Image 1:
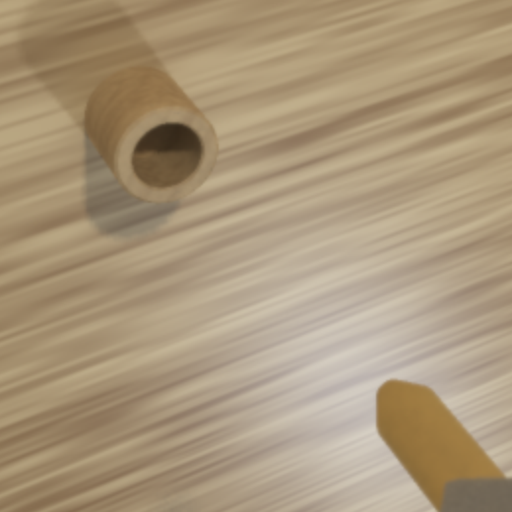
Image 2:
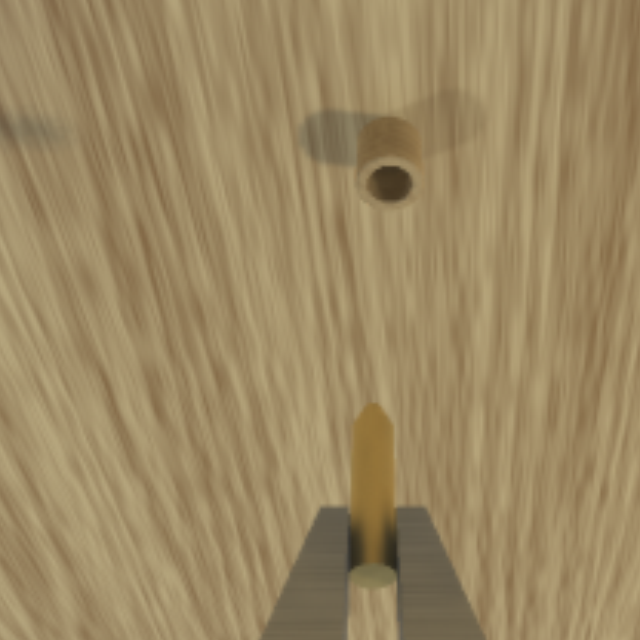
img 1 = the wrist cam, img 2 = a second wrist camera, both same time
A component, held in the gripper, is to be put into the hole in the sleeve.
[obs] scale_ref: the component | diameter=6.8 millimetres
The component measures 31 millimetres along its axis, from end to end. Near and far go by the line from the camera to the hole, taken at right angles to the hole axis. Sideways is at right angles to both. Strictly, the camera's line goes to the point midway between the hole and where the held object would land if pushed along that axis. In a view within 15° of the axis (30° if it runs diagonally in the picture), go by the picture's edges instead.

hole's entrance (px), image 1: [168, 156]
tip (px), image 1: [389, 392]
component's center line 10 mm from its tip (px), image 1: [435, 448]
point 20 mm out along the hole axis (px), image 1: [222, 228]
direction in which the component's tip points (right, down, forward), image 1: [-0.50, -0.37, 0.78]
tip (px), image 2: [372, 409]
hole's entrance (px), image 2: [389, 185]
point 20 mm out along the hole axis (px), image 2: [390, 251]
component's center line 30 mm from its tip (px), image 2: [372, 570]
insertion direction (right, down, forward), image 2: [0.00, -0.70, 0.71]
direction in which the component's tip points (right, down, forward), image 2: [0.00, -0.70, 0.71]
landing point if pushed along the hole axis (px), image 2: [372, 206]
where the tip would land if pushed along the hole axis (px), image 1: [210, 168]
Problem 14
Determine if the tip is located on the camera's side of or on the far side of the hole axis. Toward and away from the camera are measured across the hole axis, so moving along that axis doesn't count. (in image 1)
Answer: far side
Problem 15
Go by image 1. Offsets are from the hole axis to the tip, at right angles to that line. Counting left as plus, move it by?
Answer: 3.2 mm
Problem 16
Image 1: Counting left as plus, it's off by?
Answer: -3.2 mm
